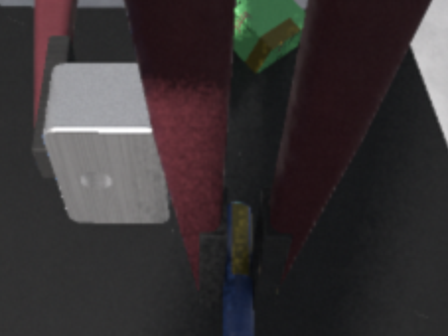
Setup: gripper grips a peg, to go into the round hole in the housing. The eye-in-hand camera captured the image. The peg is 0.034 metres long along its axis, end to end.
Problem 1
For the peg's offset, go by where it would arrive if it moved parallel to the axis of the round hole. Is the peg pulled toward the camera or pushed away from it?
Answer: pushed
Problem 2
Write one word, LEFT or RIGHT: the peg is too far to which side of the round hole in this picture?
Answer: RIGHT
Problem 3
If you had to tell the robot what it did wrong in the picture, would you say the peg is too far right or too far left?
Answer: I'd say it's too far right.
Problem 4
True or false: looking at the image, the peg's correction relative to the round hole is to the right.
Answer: False
